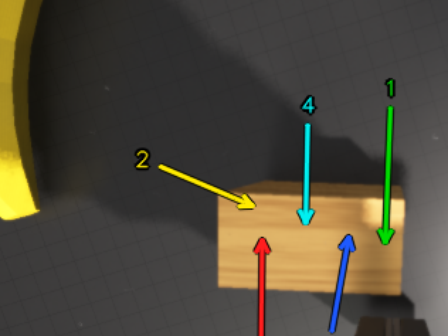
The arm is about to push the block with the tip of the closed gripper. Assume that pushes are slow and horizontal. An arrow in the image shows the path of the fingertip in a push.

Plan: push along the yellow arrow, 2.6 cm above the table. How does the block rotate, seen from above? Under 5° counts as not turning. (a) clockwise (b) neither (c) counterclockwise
b

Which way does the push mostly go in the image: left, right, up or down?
right
